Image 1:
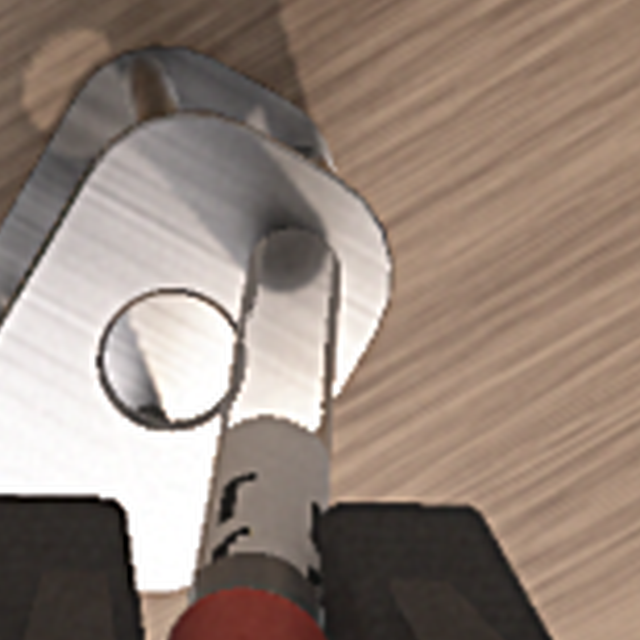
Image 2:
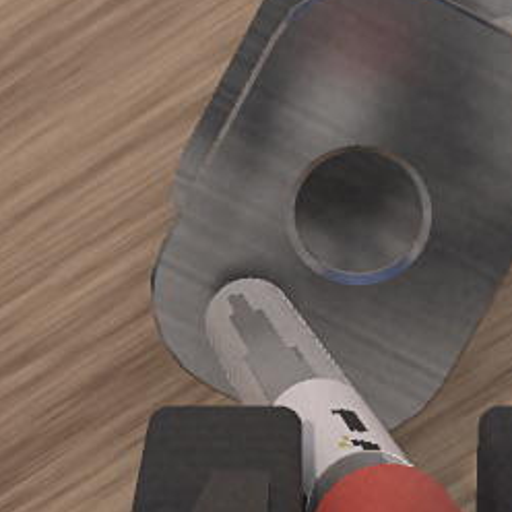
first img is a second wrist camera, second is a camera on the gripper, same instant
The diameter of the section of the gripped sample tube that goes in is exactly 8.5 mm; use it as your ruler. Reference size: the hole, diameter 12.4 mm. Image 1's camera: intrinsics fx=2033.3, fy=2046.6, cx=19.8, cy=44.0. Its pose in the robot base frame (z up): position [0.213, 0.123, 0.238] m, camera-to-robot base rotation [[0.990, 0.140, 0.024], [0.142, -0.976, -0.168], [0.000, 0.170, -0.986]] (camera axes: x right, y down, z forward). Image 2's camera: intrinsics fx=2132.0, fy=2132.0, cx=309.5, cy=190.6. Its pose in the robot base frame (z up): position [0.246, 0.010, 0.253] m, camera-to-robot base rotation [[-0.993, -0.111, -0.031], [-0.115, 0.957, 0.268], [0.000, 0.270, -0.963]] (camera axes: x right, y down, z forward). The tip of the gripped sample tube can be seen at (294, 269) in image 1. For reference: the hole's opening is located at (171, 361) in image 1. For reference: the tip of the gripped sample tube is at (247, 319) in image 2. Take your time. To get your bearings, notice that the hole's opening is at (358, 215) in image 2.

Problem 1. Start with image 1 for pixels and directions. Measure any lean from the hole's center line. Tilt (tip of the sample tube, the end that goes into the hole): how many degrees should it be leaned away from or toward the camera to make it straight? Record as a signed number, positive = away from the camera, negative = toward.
2°

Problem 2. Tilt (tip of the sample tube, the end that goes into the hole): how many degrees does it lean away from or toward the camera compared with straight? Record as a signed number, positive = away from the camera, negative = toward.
-2°

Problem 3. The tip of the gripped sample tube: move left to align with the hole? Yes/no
Yes

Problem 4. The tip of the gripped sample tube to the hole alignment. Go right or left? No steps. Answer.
Left

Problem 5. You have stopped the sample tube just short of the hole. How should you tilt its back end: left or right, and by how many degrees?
Right, 11°

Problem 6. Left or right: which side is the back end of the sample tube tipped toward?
Left

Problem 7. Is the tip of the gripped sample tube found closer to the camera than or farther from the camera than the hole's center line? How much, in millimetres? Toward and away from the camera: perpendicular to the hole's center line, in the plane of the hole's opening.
Closer, 5.3 mm

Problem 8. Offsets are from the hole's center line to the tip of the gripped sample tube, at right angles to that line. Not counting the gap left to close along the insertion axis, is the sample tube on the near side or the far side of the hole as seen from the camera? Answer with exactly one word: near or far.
near

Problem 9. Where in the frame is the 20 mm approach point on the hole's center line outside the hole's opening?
(189, 440)

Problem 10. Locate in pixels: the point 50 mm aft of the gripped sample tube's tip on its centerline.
(261, 544)

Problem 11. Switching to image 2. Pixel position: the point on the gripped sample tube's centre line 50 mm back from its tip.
(344, 473)

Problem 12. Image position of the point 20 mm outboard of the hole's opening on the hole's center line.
(363, 281)

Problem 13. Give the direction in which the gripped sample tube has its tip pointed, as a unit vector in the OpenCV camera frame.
[-0.17, -0.17, 0.97]

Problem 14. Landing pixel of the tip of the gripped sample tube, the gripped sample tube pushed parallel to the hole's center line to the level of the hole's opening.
(248, 312)

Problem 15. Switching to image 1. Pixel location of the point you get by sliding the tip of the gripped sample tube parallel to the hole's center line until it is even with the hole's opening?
(291, 262)
